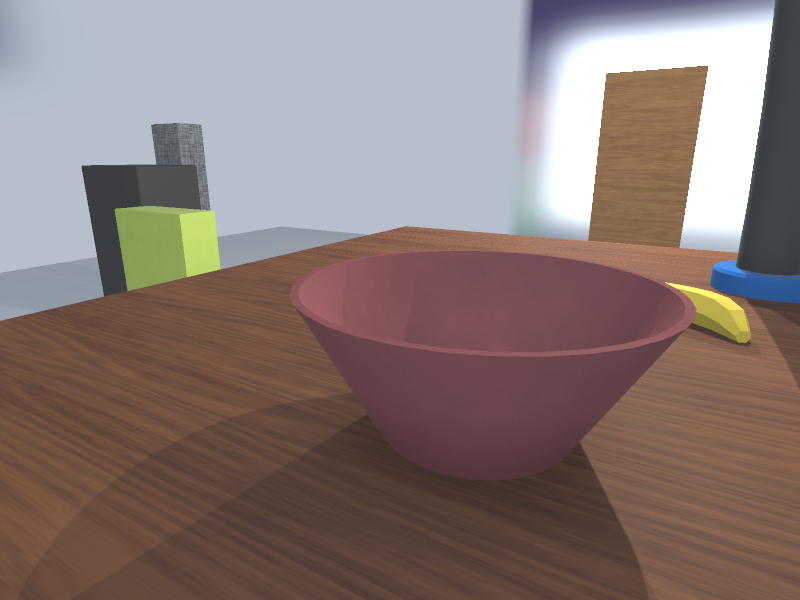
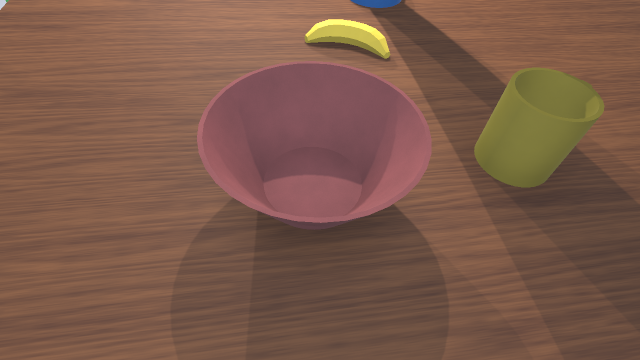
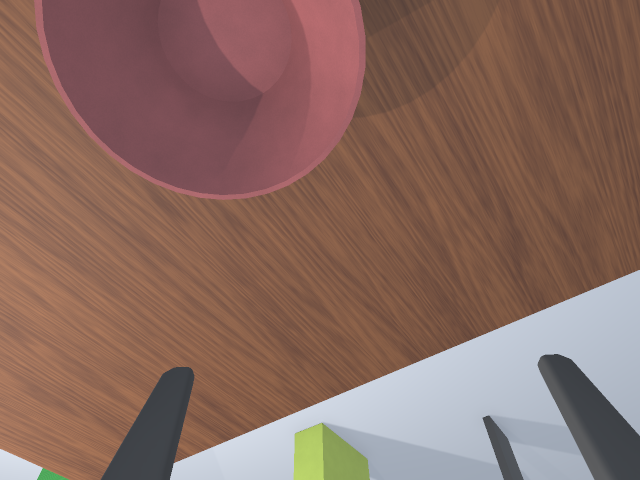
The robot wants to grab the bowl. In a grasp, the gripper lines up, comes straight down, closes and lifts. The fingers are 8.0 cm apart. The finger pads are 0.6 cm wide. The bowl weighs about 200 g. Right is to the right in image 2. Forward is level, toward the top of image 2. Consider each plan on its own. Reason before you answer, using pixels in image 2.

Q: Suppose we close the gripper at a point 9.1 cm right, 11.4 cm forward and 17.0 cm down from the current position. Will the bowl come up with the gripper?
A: Open fingertips: (348, 95) and (380, 46)
Their height above the table: 7.4 cm
Way in: clear.
Between the pads: nothing. They close 0.6 cm short of it.
Answer: No

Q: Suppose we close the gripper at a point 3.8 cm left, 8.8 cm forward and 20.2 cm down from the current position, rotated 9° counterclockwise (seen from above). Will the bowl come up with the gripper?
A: Open fingertips: (187, 146) and (230, 87)
Their height above the table: 4.2 cm
Way in: clear.
Between the pads: nothing. They close 0.9 cm to the side of it.
Answer: No
